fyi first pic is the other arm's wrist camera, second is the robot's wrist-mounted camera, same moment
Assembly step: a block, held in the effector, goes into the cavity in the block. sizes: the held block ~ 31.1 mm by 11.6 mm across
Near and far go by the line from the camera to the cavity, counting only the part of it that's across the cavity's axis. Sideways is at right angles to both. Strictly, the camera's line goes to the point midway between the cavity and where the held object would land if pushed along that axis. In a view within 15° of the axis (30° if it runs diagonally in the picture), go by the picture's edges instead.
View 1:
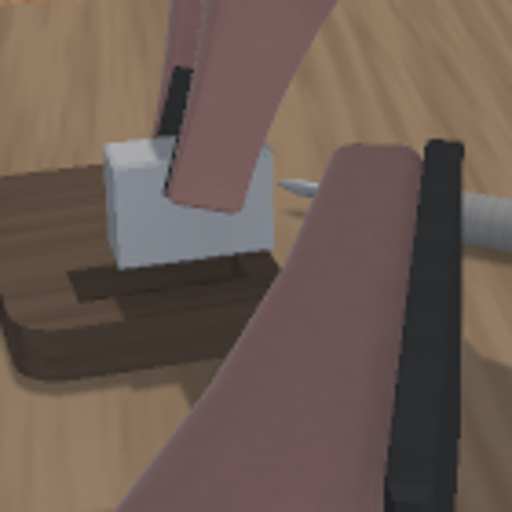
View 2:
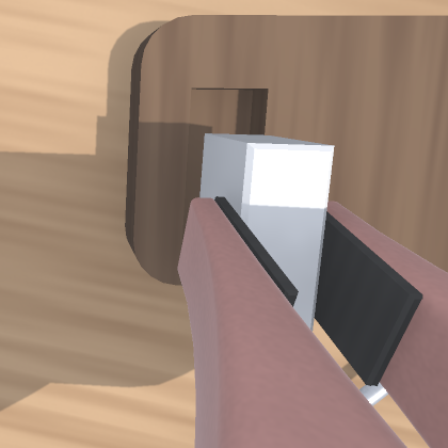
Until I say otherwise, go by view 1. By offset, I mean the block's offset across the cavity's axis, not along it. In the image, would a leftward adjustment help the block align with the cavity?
Yes
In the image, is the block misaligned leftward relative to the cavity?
No
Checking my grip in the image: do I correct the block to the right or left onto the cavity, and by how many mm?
Left, 7.1 mm
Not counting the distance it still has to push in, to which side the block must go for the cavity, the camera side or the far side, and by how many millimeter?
To the camera side, 0.9 mm.
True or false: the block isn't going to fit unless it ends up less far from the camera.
True
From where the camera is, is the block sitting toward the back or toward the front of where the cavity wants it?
back
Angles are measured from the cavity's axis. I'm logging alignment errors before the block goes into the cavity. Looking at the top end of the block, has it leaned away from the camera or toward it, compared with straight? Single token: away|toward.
toward
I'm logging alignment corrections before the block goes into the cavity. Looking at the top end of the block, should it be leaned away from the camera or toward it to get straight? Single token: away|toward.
away
